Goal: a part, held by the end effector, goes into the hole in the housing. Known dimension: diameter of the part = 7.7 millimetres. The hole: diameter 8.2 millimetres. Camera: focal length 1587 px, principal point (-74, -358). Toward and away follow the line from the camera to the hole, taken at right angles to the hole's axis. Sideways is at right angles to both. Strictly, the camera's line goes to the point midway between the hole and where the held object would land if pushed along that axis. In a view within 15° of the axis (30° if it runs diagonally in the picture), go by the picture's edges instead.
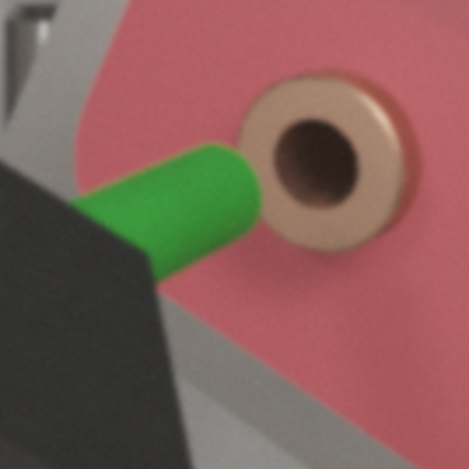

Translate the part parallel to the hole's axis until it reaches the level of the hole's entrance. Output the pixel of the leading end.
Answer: (307, 155)
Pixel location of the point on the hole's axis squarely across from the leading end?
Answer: (227, 202)
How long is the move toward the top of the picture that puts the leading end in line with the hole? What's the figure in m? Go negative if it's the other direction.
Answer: -0.001
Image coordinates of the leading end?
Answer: (217, 192)
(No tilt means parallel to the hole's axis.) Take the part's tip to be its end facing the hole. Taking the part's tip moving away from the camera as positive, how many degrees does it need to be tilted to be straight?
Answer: 4°
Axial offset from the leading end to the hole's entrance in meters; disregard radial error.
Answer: 0.023 m
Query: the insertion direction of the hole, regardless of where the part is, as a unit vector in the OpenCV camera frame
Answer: [0.52, 0.14, 0.84]
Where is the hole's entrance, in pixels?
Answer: (315, 163)
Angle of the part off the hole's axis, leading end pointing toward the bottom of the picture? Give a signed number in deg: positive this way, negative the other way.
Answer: -1
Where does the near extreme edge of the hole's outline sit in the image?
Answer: (354, 147)
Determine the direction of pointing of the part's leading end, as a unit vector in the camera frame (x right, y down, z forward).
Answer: [0.57, 0.08, 0.82]
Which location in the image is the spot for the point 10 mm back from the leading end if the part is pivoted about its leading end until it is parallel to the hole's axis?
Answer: (169, 212)
